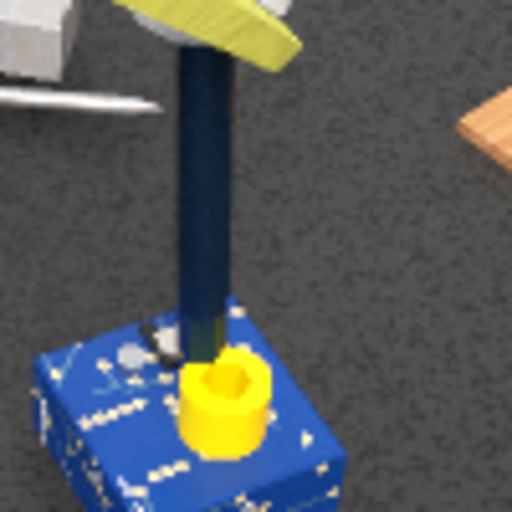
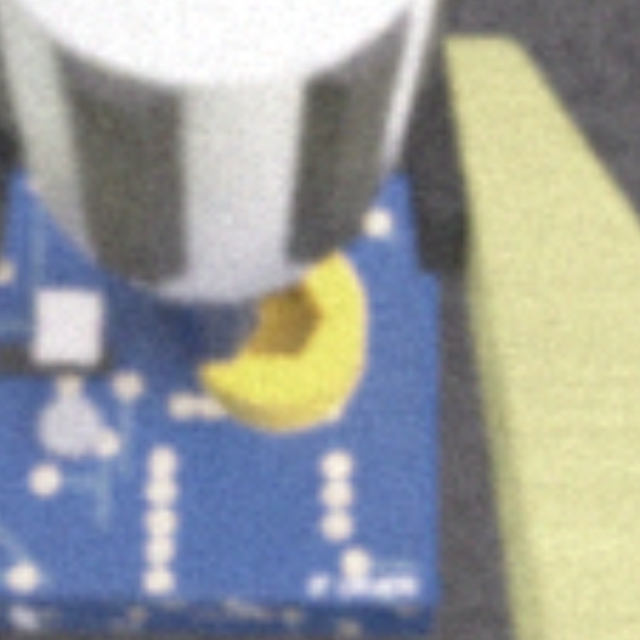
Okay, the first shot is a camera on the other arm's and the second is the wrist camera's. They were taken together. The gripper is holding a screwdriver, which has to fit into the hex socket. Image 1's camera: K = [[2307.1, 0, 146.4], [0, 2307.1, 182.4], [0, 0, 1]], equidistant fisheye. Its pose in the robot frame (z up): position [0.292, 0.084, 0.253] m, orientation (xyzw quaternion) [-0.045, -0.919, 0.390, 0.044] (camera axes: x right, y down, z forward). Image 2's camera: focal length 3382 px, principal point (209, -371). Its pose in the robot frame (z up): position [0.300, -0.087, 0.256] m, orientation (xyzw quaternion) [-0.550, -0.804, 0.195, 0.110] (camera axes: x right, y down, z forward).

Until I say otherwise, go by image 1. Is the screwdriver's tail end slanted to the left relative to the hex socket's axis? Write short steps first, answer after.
Tip at (202, 348)
50 mm back along its center line: (206, 83)
If it were straight, that would be at (228, 62)
The difference has a component of 20.1 px to the left
At about 8.57 px/mm, that's 20.1 / 8.57 = 2.3 mm
Its tail end leans asin(2.3 / 50) = 3° that way, so its tip points to the right
=> Yes

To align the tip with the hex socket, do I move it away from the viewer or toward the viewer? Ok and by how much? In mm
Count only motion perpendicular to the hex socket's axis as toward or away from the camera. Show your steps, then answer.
Image 1: tip at (202, 348), hex socket at (226, 380)
Image 2: tip at (209, 327), hex socket at (276, 315)
Let g be the gap along the axis, d the offset away from image 1's camera, and s the offset to the right in image 1
s ≈ -3.7 mm
In image 1 it looks 3.9 mm out along the axis: 0.66 g + 0.75 d + 0.01 s = 3.9
In image 2 it looks -4.6 mm across the axis (right is positive): -0.79 d + 0.62 s = -4.6
Solving: g = 2.6 mm, d = 2.9 mm
=> Toward, 2.9 mm

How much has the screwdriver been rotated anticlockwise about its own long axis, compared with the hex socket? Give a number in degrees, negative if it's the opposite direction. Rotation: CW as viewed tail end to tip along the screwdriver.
1

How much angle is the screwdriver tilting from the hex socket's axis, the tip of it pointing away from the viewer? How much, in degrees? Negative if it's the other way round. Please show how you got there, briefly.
If it were straight, the screwdriver would be seen about 42° from end-on
It's seen about 38° from end-on
Its tail end leans 42 - 38 = 4° toward the viewer, so its tip points away from the viewer
=> 4

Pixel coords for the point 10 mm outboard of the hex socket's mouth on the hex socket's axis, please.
(232, 329)

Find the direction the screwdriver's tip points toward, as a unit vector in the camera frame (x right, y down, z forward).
[0.01, 0.67, 0.74]

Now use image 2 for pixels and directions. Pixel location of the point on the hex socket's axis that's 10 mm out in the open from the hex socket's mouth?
(272, 277)

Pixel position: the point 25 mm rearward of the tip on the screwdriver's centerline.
(209, 260)

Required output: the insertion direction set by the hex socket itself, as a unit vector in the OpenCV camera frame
[0.04, 0.43, 0.90]

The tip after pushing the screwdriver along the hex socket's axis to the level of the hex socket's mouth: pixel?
(211, 336)

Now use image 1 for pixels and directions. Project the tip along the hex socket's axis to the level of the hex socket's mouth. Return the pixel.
(200, 361)
